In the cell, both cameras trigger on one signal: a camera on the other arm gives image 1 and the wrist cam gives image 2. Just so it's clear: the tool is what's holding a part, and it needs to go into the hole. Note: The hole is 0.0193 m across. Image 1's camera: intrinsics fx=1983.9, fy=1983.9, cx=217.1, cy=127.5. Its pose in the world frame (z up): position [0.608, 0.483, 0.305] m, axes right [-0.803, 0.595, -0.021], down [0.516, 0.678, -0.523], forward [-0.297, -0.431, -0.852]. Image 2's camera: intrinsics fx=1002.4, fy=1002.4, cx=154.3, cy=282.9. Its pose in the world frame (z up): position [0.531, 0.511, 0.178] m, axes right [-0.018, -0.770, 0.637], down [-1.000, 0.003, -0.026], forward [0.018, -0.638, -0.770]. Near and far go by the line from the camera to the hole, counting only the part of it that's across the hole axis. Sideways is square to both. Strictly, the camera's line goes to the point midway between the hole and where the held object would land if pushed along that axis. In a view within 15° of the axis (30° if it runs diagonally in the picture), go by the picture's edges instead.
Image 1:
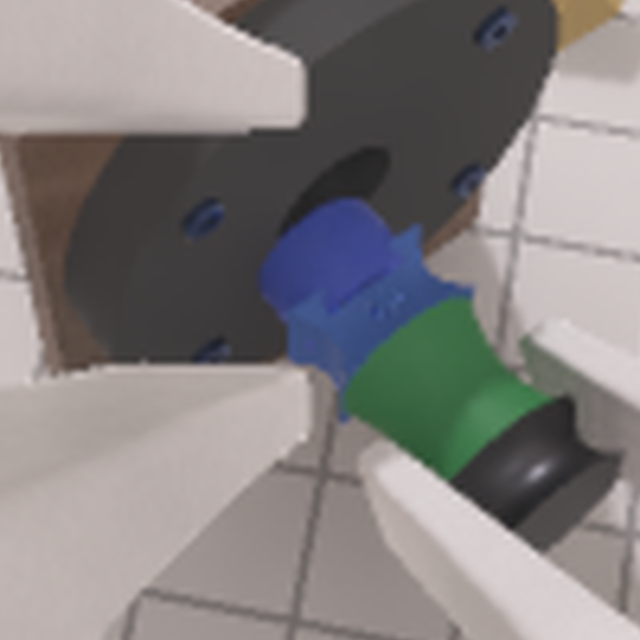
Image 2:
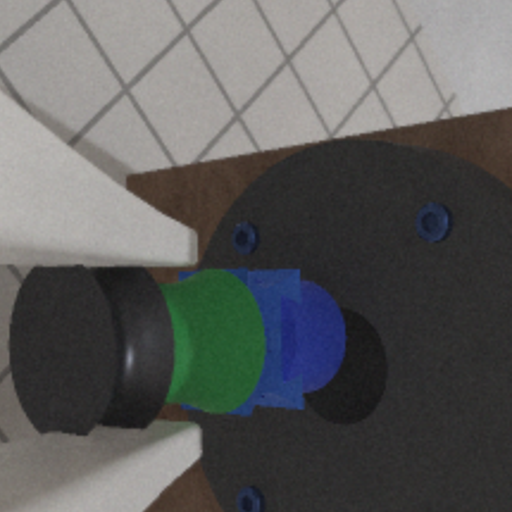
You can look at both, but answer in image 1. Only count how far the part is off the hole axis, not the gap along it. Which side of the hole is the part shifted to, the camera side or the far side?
The far side, 5 mm.

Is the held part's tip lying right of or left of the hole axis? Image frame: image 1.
left

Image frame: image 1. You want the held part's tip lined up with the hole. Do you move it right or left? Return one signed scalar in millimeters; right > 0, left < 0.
7
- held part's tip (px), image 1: (310, 245)
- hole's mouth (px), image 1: (335, 197)
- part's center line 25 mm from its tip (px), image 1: (426, 378)
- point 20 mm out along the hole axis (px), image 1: (429, 303)
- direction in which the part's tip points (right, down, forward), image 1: [-0.59, -0.68, 0.43]
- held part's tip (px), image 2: (304, 336)
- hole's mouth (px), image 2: (339, 366)
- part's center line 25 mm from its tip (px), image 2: (194, 341)
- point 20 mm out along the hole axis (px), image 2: (253, 373)
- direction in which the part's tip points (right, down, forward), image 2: [0.77, 0.00, 0.64]
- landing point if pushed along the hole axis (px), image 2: (308, 335)
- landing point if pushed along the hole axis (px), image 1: (306, 240)

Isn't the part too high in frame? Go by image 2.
Yes
